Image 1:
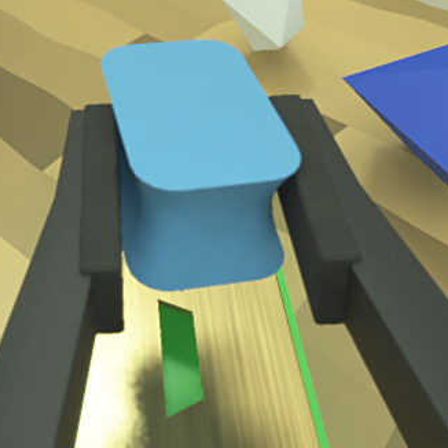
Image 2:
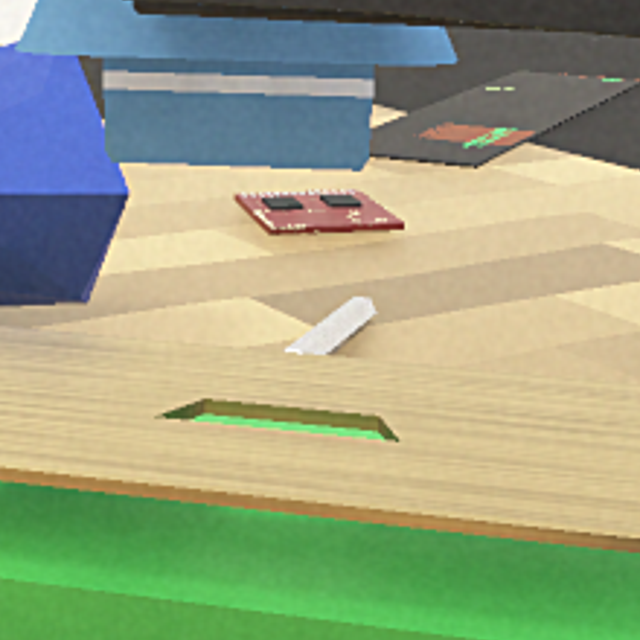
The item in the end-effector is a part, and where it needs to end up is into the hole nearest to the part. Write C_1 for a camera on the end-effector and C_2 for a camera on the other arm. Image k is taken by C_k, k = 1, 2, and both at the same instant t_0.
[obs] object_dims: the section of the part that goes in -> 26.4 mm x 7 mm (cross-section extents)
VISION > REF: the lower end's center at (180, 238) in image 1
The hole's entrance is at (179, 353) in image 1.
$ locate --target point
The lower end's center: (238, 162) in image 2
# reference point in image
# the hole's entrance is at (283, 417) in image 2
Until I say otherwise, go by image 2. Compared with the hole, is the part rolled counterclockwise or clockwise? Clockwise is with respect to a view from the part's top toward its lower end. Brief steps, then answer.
Across its lower end, its midline runs from (120, 158) to (358, 166)
Matched to the hole, that would run from (125, 155) to (356, 169)
So it's rolled about 9° counterclockwise
Answer: Counterclockwise
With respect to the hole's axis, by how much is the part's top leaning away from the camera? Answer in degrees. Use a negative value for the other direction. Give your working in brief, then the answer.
Lower end at (238, 162)
10 mm back along its center line: (241, 56)
If it were straight, that would be at (240, 57)
The difference has a component of 0.7 px farther from the camera
At about 1.35 px/mm, that's 0.7 / 1.35 = 0.5 mm
Its top leans asin(0.5 / 10) = 3° that way, so its lower end points closer to the camera
Answer: 3
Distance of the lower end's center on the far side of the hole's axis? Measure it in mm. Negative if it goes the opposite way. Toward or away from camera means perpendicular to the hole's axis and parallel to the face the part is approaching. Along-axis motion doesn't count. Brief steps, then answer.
Image 2: lower end at (238, 162), hole at (283, 417)
Image 1: lower end at (180, 238), hole at (179, 353)
Let g be the gap along the axis, d the offset away from image 2's camera, and s the offset to the right in image 2
s ≈ -5.2 mm
In image 2 it looks 25.6 mm out along the axis: 0.94 g + 0.33 d + 0.01 s = 25.6
In image 1 it looks -0.1 mm across the axis (right is positive): 0.94 d + 0.33 s = -0.1
Solving: g = 26.7 mm, d = 1.7 mm
Answer: 1.7
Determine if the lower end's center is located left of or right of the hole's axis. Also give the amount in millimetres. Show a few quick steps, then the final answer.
Lower end at (238, 162), hole at (283, 417)
Gap along the axis ≈ 26.5 mm
Pushed straight in, it lands at (235, 411)
Its miss has a component of 47.7 px left
Scale that way ≈ 9.13 px/mm
Offset = 47.7 / 9.13 = 5.2 mm
Answer: Left, 5.2 mm
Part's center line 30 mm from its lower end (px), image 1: (191, 116)
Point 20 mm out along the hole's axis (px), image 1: (180, 284)
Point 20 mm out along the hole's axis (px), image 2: (288, 231)
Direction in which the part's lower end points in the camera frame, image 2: [-0.02, 0.90, 0.44]
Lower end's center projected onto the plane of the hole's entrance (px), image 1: (179, 329)
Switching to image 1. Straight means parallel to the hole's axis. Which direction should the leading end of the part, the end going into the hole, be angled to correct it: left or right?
right
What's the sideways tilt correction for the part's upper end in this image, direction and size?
Left, 3°
